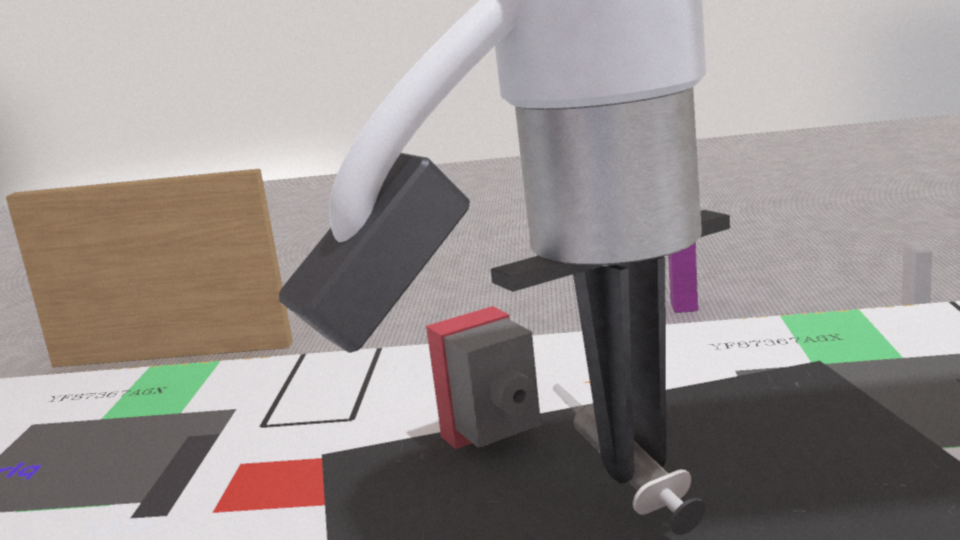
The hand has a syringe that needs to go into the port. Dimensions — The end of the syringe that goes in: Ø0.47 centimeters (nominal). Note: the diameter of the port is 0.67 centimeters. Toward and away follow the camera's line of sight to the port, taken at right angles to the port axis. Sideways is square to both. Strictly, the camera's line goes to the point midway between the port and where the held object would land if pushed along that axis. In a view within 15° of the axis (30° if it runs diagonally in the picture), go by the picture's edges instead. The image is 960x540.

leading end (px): [556, 387]
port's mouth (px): [519, 396]
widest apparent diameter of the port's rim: 15 px
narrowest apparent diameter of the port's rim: 12 px
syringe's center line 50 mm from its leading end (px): [622, 452]
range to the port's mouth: 42.9 cm
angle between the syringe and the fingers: 105°
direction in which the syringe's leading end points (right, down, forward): [-0.48, -0.44, 0.76]
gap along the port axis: 7.7 mm
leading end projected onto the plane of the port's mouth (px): [546, 381]
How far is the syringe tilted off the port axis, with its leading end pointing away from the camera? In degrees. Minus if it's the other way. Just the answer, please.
-9
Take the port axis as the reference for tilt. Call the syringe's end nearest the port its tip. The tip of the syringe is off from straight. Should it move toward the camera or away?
away
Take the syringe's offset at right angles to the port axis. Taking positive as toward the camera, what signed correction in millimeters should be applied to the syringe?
+8.9 mm
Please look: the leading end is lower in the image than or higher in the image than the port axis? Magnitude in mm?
higher, 12.1 mm
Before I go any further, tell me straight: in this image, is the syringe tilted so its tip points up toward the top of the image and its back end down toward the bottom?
Yes
